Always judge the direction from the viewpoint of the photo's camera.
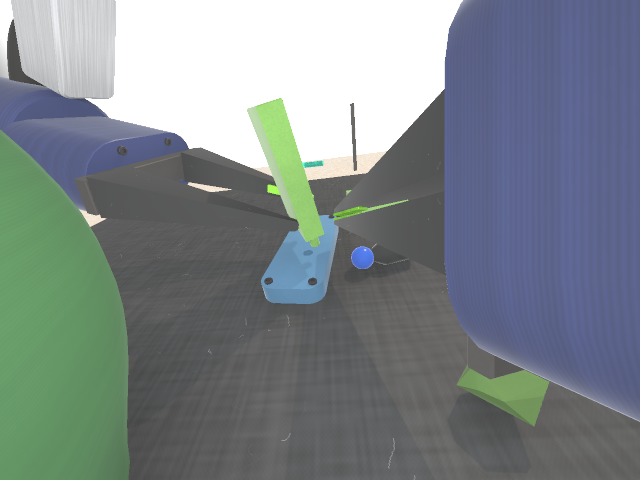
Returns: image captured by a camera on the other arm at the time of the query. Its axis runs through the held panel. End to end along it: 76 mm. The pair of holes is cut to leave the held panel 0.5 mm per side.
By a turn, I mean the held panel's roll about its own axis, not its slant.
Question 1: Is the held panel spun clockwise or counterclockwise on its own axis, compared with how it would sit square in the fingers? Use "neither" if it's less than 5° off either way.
Counterclockwise
